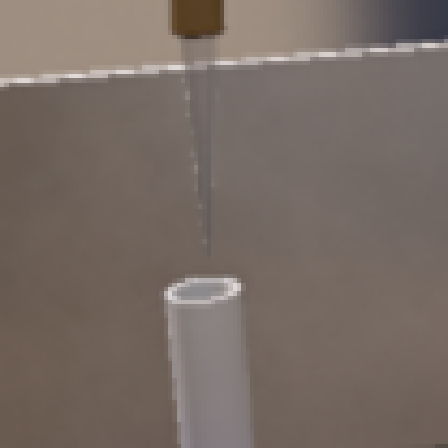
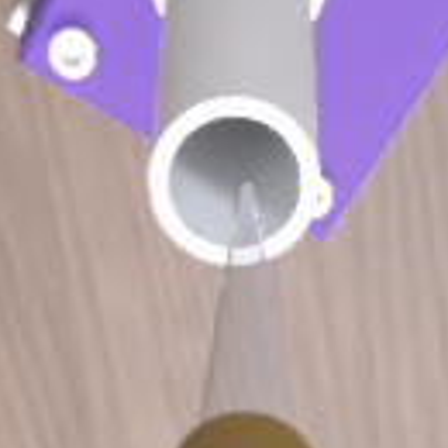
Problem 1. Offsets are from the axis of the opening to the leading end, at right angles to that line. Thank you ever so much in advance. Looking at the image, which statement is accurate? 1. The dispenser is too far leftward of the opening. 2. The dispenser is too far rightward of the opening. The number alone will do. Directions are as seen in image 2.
2
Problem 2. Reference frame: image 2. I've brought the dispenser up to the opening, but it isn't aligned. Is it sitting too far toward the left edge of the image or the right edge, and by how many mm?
The right edge, 1.2 mm
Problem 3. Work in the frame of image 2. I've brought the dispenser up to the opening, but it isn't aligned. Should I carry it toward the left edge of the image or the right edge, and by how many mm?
The left edge, 1.2 mm
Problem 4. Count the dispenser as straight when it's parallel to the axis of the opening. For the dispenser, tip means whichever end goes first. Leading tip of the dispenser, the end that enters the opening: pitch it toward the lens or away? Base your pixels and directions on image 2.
Toward the lens
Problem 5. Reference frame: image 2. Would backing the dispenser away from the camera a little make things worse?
No
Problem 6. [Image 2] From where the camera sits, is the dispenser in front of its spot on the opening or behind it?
in front
